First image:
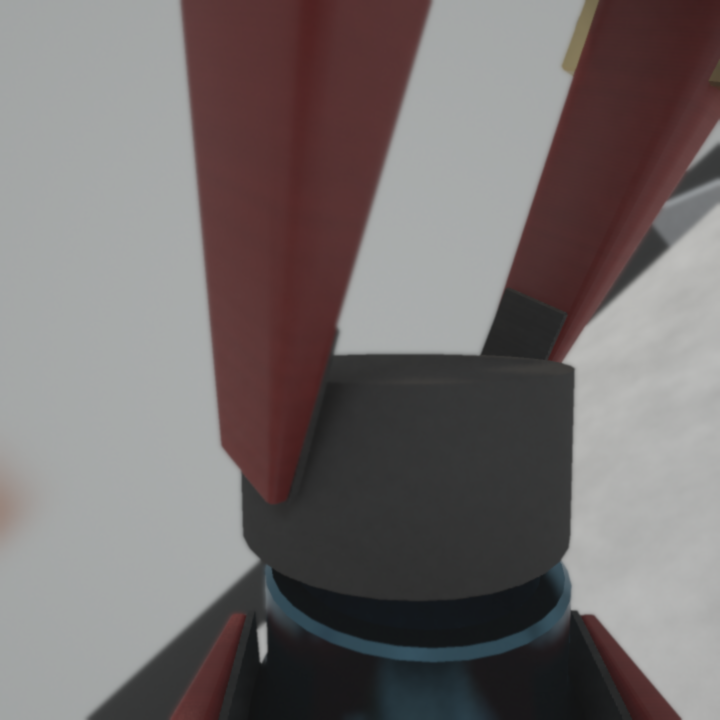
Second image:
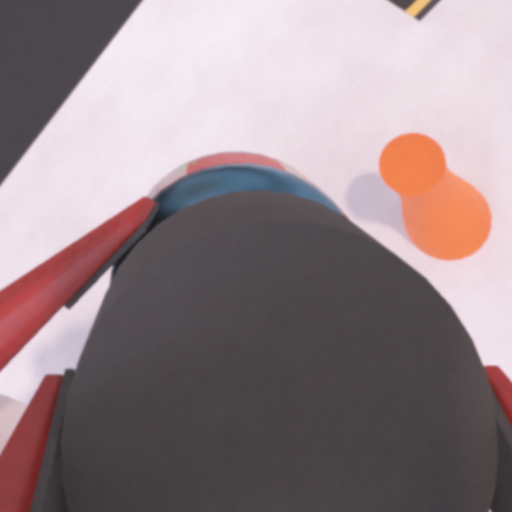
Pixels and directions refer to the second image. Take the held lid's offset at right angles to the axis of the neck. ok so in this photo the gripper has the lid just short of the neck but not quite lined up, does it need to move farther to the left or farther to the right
farther to the left
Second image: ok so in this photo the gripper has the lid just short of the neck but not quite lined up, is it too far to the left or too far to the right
too far to the right
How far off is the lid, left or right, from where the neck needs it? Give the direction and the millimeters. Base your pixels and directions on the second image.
1 mm right
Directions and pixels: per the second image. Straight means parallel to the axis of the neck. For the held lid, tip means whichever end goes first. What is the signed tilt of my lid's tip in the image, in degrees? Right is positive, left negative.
-2°
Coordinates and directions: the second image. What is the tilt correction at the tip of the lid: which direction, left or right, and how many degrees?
Right, 2°
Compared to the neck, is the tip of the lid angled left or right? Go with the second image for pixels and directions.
Left.
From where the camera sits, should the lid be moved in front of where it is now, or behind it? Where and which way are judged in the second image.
behind
